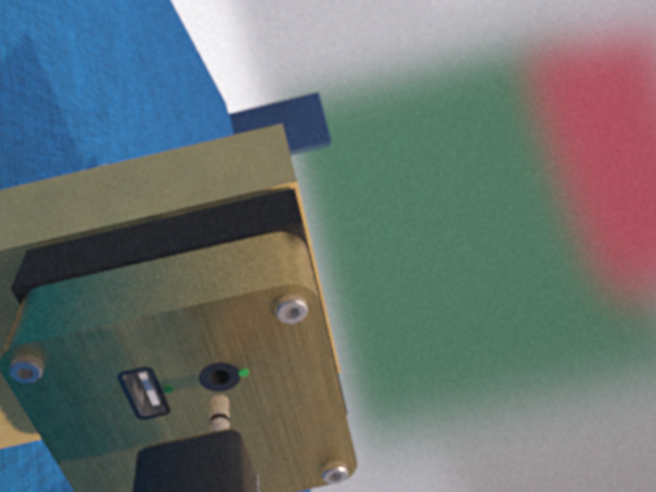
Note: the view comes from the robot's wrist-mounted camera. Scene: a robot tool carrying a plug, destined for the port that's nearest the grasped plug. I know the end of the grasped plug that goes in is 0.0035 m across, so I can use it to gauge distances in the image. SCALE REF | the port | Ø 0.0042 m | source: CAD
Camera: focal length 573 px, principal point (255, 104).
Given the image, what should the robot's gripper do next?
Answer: It's lined up and straight, so slide it straight in.
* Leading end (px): (219, 399)
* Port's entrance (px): (219, 377)
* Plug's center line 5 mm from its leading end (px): (219, 423)
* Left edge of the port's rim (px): (209, 377)
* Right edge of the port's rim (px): (230, 376)
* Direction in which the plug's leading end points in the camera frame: [-0.07, -0.43, 0.90]
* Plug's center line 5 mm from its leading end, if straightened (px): (219, 423)
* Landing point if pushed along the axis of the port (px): (218, 377)
